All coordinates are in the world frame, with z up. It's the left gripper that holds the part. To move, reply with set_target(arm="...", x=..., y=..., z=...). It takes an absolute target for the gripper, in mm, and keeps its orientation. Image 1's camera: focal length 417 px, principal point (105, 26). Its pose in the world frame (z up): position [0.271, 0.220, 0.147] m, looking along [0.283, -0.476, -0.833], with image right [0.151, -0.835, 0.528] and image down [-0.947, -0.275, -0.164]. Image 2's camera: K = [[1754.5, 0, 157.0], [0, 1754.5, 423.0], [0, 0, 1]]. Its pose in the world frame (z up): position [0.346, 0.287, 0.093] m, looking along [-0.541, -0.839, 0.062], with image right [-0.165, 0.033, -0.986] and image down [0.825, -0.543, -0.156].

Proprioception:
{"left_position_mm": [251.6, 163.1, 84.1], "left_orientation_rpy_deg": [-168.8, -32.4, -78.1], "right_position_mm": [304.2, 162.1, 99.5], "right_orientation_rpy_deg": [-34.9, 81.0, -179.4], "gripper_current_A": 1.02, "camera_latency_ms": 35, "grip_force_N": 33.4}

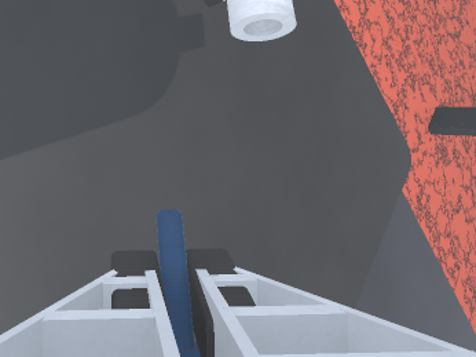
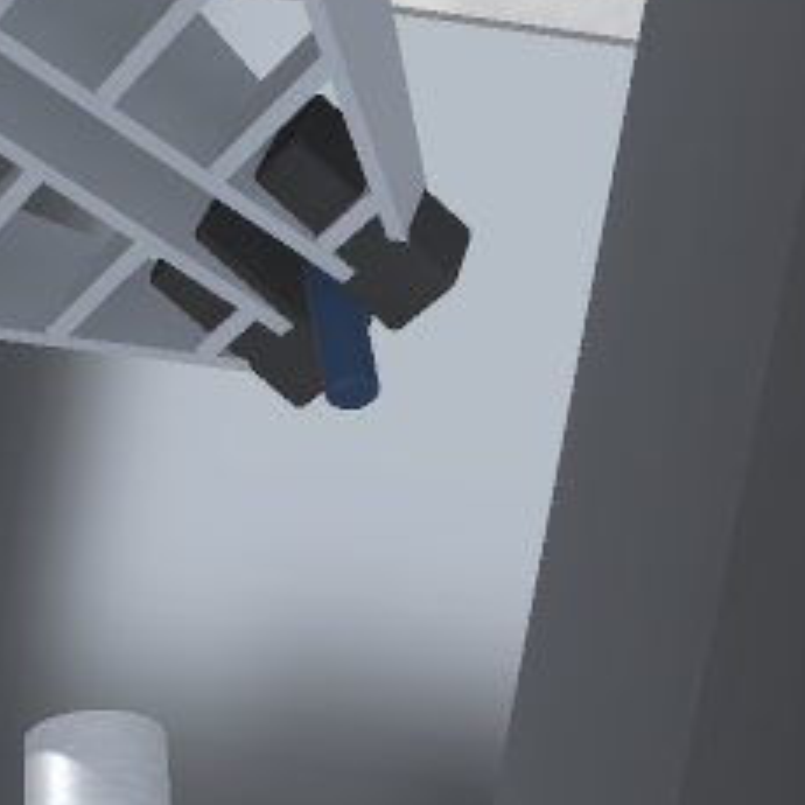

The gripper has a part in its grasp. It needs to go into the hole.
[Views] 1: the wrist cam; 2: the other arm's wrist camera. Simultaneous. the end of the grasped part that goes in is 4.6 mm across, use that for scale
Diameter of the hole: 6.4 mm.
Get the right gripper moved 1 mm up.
set_target(arm="right", x=304.2, y=162.1, z=100.5)
